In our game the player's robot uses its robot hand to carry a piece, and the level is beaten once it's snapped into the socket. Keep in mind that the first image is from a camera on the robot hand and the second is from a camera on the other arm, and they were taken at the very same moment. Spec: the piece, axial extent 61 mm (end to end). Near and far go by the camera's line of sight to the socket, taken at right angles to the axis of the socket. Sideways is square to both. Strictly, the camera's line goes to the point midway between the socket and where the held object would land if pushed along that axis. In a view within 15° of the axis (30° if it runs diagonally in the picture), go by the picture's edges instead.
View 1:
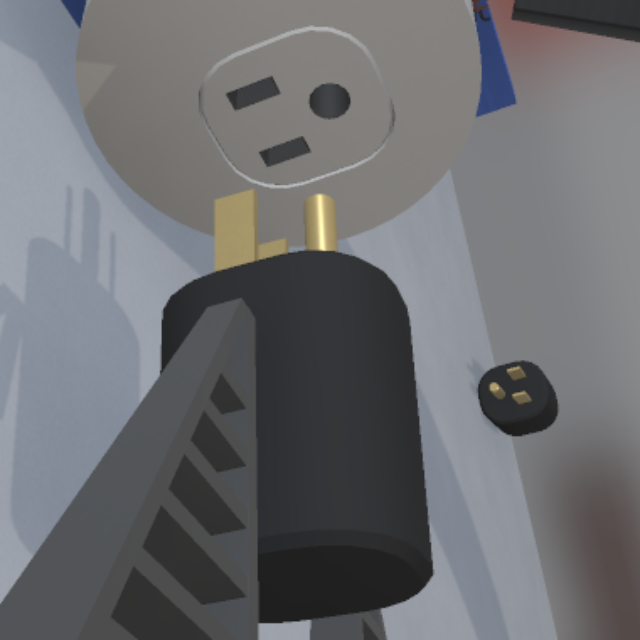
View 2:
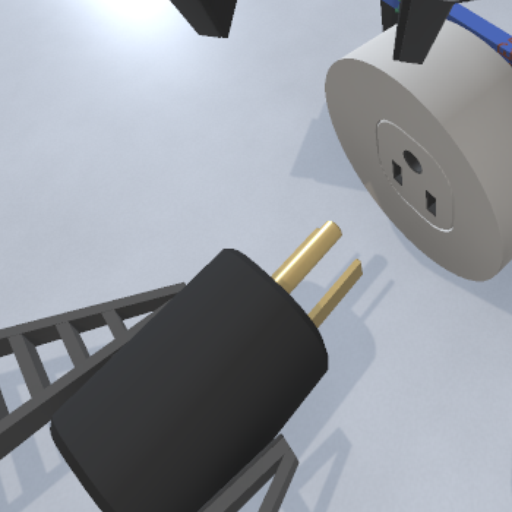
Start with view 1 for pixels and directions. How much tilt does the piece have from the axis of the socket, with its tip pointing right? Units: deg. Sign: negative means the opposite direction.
-2

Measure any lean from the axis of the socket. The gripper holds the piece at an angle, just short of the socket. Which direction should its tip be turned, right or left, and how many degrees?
Right, 2 degrees

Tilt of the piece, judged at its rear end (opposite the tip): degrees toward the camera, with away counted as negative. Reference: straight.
-9°

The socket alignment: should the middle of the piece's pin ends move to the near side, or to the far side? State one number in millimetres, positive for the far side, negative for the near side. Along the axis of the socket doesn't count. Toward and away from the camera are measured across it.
0

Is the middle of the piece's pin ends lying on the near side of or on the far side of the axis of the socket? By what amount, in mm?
0 mm
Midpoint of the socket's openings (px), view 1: [297, 113]
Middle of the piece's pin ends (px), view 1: [283, 212]
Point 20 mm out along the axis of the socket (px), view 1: [296, 193]
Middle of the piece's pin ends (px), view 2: [338, 239]
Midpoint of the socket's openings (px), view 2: [413, 176]
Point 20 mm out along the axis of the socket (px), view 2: [351, 225]
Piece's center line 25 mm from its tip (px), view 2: [258, 327]
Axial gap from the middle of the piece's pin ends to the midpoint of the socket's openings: 24 mm
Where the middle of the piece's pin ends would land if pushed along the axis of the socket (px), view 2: [412, 180]
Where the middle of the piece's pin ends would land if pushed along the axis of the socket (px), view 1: [285, 115]

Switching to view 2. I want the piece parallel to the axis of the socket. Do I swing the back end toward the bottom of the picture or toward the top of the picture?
Up

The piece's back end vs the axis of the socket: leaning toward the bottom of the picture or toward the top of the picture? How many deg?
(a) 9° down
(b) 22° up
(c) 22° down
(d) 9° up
a
